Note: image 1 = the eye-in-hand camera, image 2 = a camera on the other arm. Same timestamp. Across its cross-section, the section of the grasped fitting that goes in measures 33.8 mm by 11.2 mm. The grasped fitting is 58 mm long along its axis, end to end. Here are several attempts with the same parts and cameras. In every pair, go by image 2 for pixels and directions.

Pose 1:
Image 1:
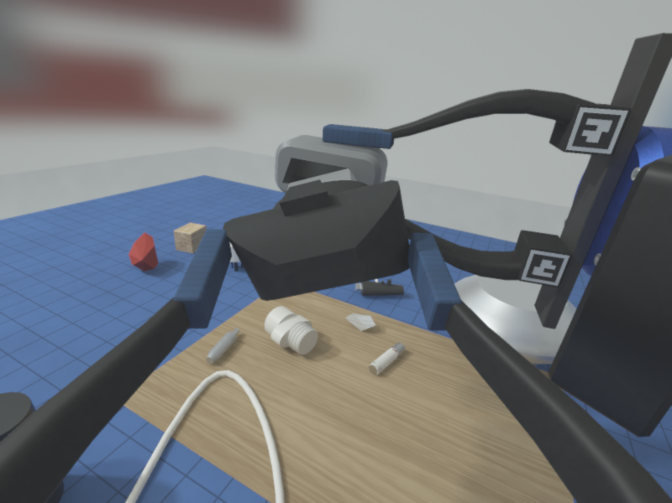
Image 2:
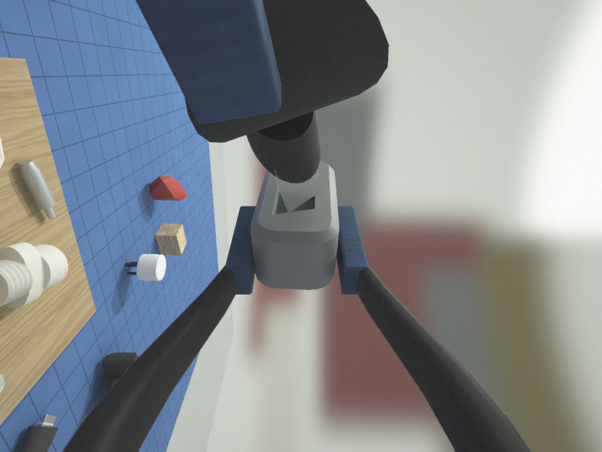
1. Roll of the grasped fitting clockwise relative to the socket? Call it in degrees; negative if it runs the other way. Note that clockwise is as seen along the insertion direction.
-19.8
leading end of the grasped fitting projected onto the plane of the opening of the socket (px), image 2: (290, 191)

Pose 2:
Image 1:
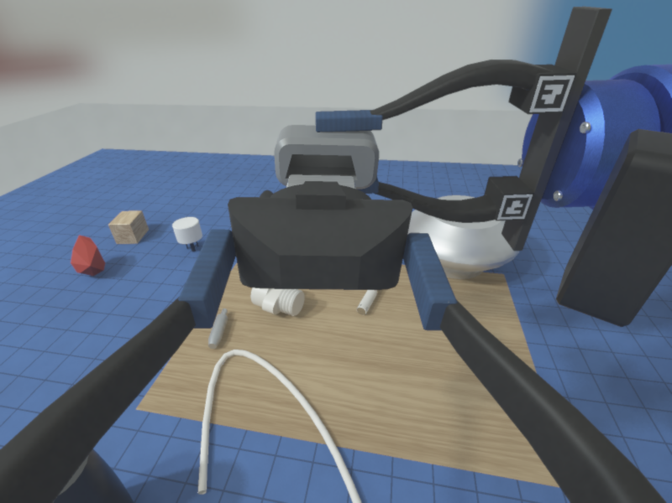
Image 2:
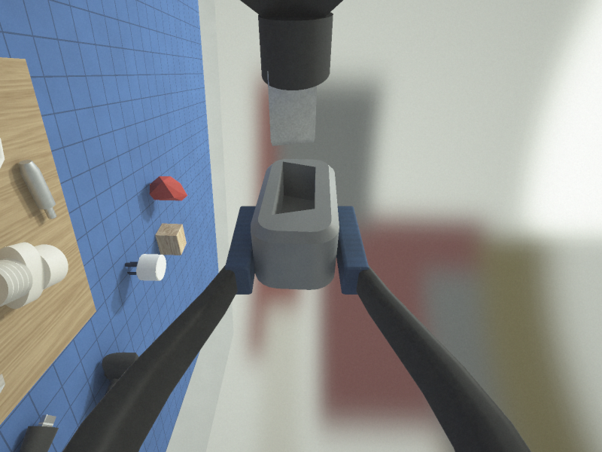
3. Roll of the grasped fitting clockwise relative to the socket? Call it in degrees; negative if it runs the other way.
0.0
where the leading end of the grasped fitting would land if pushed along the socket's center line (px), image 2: (296, 185)

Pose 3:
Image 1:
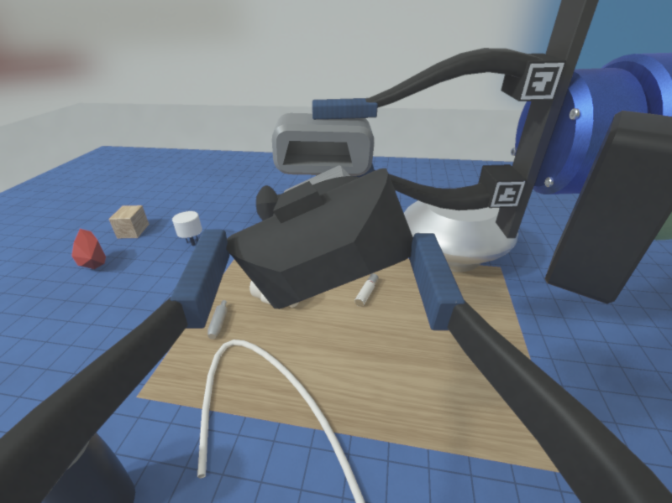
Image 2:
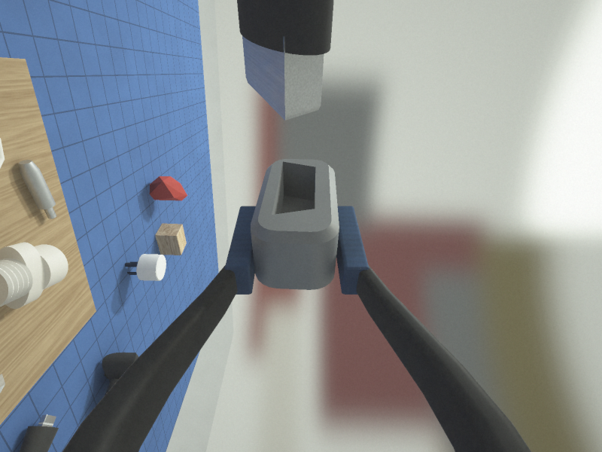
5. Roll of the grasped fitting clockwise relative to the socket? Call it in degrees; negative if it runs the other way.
-26.2
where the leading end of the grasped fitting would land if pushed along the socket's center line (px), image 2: (284, 185)

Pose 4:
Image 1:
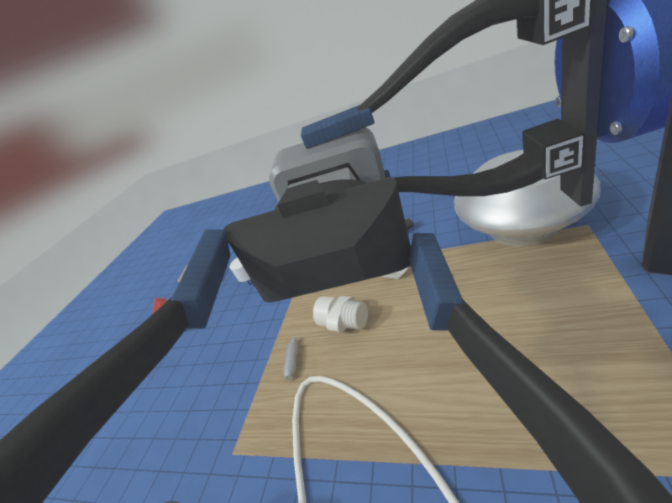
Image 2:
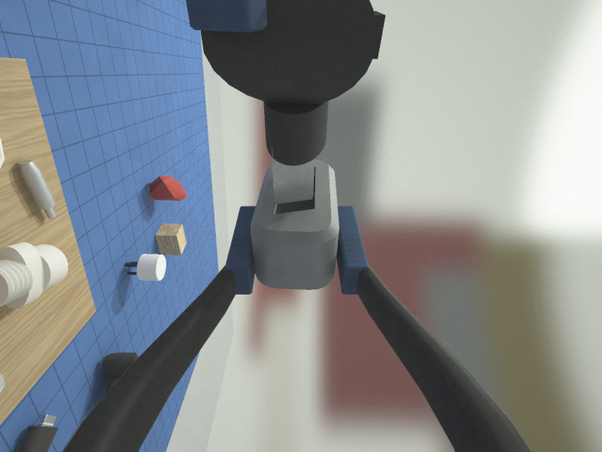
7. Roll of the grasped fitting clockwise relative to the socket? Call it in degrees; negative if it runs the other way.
0.0
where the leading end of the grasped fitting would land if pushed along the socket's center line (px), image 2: (296, 185)
